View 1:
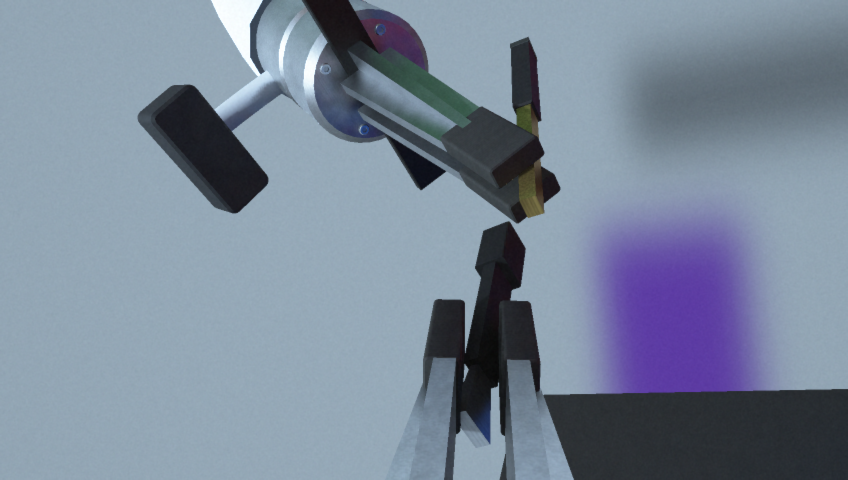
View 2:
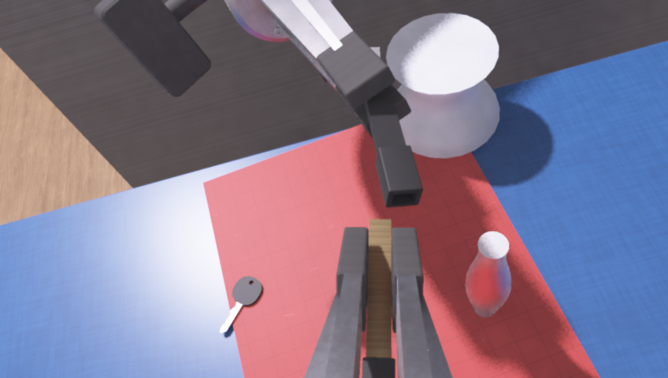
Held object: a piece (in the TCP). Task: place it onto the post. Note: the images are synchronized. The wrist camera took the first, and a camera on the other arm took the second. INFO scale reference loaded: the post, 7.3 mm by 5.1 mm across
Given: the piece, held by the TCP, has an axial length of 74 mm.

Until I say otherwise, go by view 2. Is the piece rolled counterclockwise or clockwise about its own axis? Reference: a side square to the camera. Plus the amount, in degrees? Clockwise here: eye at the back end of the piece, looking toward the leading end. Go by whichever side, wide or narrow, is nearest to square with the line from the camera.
17 deg counterclockwise
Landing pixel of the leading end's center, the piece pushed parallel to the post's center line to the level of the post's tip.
[404, 203]
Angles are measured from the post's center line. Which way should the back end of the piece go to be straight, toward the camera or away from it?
Away from the camera, by 2°.
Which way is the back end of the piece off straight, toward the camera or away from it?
Toward the camera, by 2°.
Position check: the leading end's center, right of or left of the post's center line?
right
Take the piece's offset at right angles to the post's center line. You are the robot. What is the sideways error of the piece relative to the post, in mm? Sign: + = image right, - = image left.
+8.1 mm
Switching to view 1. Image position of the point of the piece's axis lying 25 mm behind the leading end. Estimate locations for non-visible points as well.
[495, 290]
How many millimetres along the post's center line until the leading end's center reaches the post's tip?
1.7 mm
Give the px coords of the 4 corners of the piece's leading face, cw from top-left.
[482, 230], [509, 220], [526, 249], [499, 258]
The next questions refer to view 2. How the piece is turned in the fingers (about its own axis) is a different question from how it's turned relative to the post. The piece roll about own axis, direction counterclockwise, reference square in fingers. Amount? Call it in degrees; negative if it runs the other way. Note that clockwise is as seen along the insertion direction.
29
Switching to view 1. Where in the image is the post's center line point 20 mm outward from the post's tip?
[534, 255]
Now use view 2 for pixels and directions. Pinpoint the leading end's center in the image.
[404, 198]
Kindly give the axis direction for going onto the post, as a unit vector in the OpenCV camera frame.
[-0.06, 0.78, -0.62]
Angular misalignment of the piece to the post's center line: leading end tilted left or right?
right
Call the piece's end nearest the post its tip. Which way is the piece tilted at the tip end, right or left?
Right
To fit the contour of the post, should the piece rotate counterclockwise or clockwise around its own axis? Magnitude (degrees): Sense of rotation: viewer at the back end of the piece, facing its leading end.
6 deg clockwise
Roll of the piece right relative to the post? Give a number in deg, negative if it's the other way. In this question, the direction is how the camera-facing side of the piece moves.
6
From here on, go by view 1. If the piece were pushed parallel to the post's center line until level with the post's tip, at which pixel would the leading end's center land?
[504, 235]
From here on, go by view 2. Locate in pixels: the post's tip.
[380, 223]
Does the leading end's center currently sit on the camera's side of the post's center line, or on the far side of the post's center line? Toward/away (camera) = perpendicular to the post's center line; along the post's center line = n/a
camera's side
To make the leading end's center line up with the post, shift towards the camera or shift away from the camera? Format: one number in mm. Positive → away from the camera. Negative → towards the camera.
11.4
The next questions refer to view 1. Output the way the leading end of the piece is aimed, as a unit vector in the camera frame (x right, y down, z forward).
[0.19, -0.56, 0.81]
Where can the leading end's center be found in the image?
[504, 239]
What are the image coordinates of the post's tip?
[531, 207]
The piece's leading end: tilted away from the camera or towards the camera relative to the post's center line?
away
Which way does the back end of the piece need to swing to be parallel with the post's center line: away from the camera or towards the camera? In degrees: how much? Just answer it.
10 deg away
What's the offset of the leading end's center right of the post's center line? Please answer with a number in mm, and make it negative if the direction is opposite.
-8.4
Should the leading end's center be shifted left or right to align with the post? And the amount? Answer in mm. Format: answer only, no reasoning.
8.4 mm right
